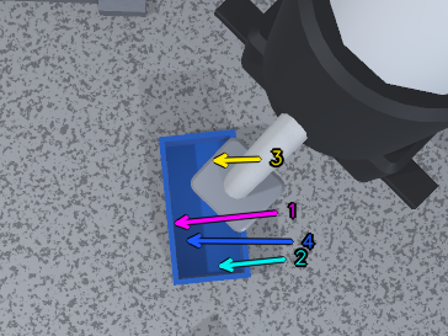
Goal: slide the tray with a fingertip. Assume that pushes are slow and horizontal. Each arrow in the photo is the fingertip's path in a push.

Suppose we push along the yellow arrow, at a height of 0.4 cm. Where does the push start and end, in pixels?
From (258, 159) to (215, 160)

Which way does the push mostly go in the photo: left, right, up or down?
left

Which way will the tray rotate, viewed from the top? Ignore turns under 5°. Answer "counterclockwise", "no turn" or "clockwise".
counterclockwise
